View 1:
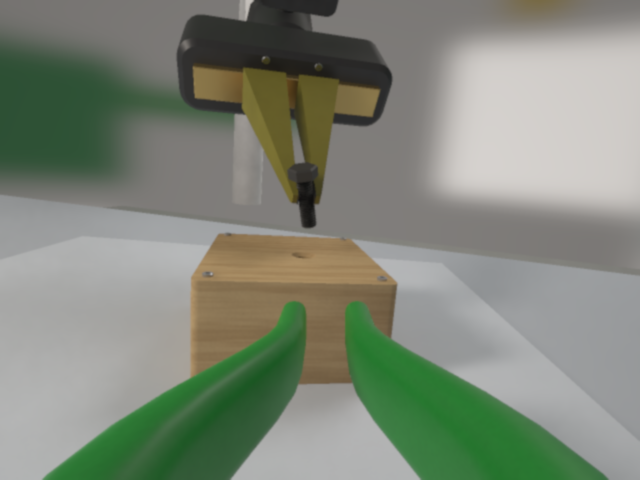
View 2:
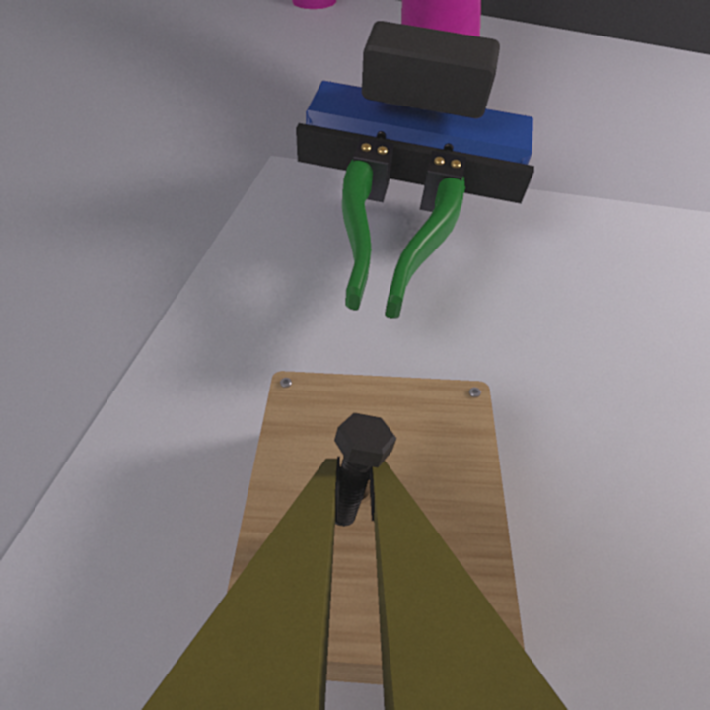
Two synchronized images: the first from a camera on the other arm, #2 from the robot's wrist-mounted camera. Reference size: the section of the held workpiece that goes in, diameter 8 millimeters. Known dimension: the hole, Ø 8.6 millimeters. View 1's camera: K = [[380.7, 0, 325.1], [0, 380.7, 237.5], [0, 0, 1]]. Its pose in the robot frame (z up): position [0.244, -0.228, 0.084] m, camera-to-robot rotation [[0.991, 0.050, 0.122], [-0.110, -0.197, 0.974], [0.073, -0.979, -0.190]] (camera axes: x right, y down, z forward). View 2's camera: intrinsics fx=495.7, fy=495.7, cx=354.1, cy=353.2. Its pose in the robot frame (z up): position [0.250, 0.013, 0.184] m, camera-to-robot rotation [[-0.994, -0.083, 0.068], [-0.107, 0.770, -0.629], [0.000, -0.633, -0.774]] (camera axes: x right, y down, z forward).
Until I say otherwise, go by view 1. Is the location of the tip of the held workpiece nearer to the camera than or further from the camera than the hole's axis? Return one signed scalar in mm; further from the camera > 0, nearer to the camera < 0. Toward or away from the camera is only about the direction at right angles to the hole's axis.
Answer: 14.5

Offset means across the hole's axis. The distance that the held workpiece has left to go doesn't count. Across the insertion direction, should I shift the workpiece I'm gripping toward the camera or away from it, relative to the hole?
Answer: I should shift it toward the camera.

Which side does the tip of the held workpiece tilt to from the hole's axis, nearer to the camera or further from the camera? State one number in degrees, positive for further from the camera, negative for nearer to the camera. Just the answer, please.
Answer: 19

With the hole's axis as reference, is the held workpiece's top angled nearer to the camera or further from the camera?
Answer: Nearer

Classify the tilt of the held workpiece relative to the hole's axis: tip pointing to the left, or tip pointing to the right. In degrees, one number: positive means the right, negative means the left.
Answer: 9

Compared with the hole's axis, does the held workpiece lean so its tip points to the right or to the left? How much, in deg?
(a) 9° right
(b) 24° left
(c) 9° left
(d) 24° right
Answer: a
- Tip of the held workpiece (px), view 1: (309, 225)
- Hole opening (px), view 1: (304, 255)
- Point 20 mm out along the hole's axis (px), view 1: (306, 213)
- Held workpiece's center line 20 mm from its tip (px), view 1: (304, 188)
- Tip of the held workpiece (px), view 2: (341, 514)
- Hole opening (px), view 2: (356, 485)
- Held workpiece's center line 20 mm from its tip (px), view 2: (357, 463)
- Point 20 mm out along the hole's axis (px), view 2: (356, 454)
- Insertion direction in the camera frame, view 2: [0.00, 0.63, 0.77]
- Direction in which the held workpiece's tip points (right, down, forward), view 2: [-0.22, 0.81, 0.54]
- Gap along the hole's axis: 12.3 mm
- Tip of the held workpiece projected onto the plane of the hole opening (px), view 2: (342, 531)
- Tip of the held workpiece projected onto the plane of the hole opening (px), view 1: (307, 248)

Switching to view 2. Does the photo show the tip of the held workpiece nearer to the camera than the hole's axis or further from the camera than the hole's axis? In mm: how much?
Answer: 13.9 mm nearer

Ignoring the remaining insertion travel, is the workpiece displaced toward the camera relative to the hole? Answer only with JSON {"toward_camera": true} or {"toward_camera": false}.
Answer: {"toward_camera": true}
